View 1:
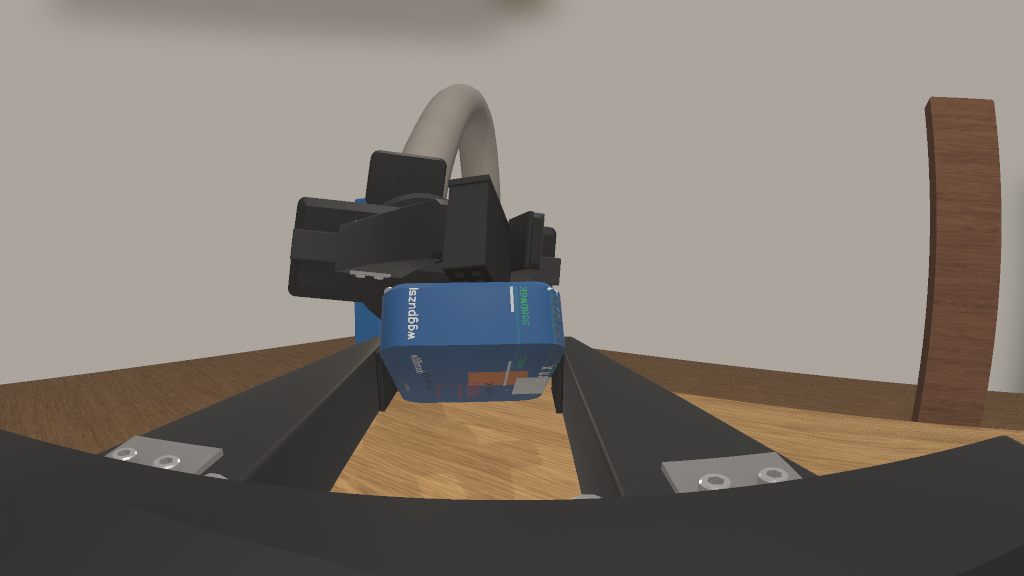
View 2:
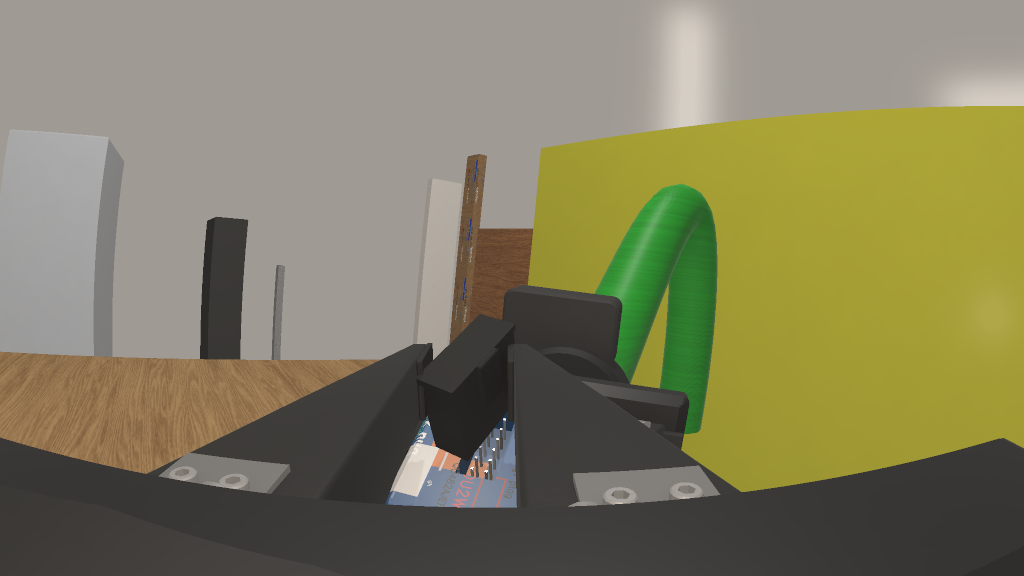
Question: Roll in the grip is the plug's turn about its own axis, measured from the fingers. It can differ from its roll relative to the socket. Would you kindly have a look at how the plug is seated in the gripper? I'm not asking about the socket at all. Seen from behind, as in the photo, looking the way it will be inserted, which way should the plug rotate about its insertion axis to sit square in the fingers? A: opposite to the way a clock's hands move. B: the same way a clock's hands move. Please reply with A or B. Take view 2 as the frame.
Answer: A

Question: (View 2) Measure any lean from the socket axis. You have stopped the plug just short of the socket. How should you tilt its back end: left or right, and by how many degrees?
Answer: Right, 4°

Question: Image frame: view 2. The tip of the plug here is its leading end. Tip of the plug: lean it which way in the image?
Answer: Left

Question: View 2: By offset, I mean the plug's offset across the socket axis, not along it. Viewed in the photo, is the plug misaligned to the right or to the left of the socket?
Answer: Left

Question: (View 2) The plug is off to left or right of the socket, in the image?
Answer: Left

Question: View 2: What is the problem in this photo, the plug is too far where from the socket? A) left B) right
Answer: A

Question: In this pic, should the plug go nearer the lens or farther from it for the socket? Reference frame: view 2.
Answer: Nearer

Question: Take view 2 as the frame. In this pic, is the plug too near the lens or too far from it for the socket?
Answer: Too far

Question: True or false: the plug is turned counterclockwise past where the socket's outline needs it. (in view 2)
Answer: False

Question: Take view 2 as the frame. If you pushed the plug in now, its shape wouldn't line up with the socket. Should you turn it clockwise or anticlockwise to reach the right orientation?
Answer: Turn it anticlockwise.

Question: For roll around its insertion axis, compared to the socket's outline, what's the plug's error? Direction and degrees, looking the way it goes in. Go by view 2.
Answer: Clockwise 17°
